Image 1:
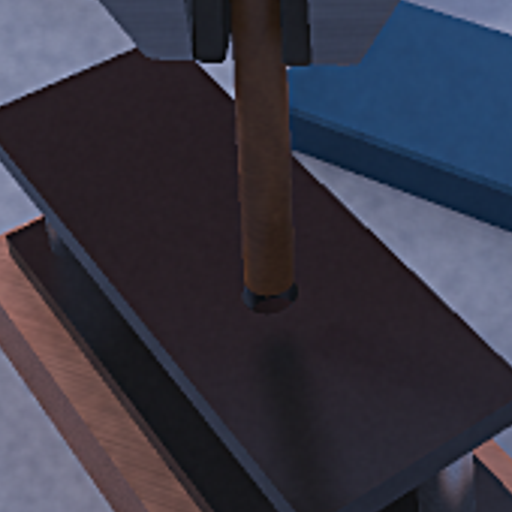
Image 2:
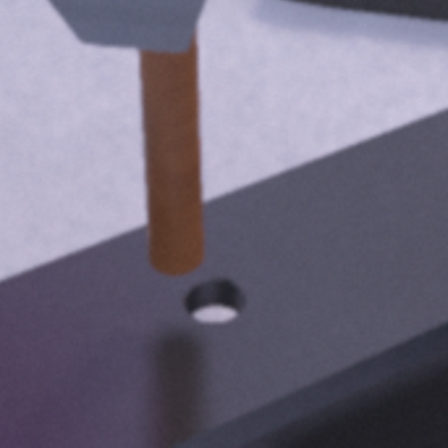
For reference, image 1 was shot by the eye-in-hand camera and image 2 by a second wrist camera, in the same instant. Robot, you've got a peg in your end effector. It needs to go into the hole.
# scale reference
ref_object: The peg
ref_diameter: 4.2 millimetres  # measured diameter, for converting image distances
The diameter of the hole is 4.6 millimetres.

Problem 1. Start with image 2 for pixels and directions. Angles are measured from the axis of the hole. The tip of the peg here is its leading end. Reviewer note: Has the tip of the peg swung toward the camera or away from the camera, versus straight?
The tip has swung 4° away from the camera.

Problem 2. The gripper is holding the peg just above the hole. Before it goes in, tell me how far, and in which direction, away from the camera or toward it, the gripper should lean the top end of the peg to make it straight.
4 degrees, away from the camera

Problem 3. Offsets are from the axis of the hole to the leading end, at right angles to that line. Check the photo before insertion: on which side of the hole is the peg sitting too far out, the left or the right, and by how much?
The left, 2.8 mm

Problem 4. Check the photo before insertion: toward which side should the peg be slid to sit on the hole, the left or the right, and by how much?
The right, 2.8 mm
